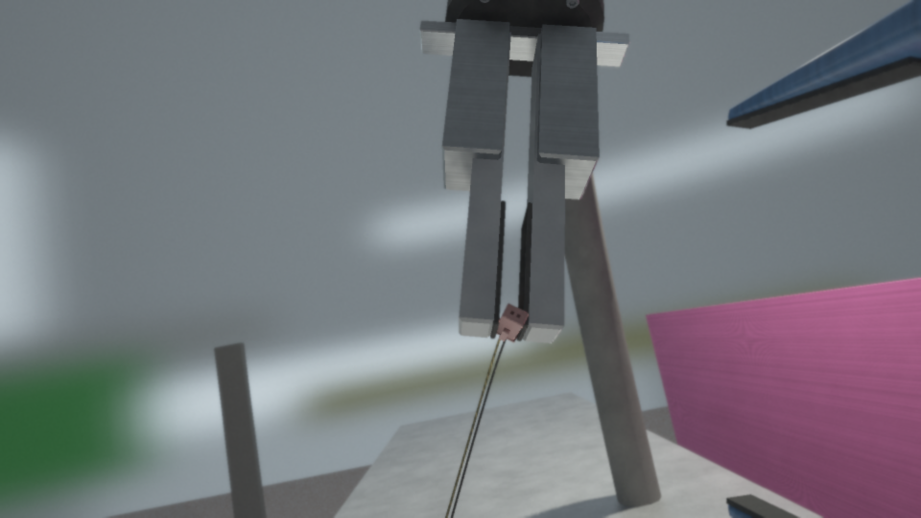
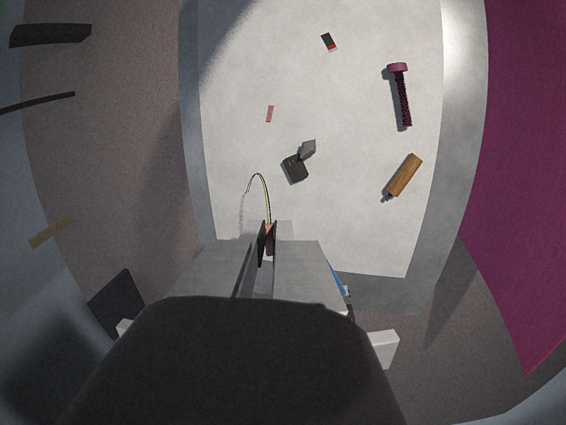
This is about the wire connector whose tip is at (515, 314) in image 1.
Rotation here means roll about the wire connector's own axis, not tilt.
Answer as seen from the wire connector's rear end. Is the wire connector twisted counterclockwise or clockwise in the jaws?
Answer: Counterclockwise

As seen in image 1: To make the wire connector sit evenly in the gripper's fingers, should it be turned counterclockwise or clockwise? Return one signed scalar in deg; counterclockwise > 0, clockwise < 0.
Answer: 23

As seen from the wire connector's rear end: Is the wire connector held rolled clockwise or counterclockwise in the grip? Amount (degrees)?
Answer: Counterclockwise, 23°

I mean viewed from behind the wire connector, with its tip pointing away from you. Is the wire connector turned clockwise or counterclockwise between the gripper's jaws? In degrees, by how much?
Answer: Counterclockwise, 23°
